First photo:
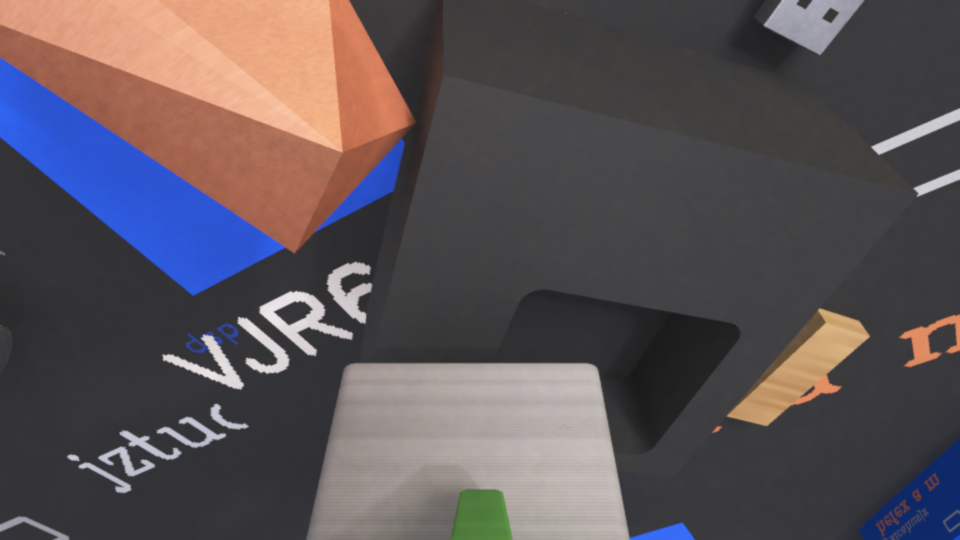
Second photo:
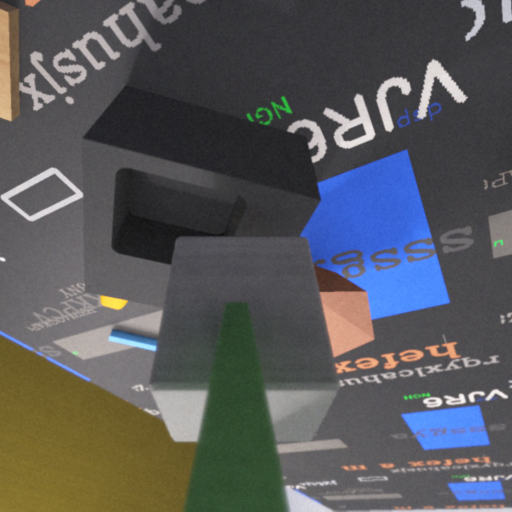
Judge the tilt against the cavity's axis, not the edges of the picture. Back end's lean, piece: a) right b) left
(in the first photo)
b
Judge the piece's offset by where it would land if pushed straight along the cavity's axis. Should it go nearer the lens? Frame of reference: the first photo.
No
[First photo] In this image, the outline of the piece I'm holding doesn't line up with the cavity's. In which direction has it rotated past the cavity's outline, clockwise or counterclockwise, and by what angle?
Counterclockwise, 16°.
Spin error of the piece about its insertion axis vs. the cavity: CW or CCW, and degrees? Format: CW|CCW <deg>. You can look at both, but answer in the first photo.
CCW 16
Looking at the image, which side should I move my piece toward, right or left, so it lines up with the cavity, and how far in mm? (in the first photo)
Right, 21 mm
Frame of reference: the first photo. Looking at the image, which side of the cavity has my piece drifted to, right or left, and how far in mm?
Left, 21 mm
